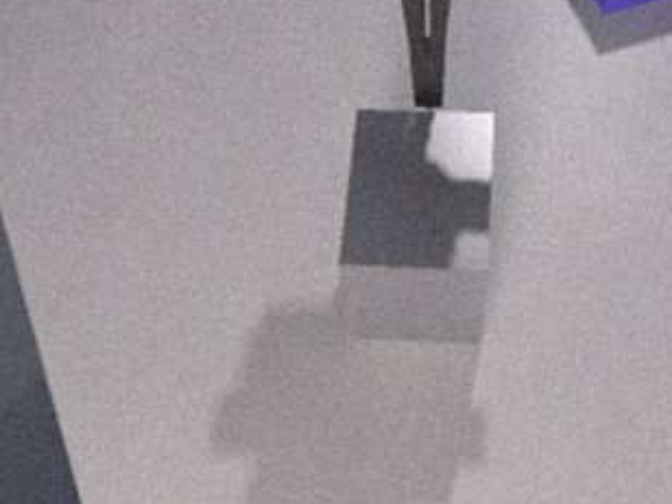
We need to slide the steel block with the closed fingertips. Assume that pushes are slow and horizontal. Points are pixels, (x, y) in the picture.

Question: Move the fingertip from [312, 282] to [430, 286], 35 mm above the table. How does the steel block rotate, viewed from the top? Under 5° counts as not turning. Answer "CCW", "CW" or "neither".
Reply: CCW

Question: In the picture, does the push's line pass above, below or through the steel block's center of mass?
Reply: Below it

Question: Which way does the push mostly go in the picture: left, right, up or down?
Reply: right
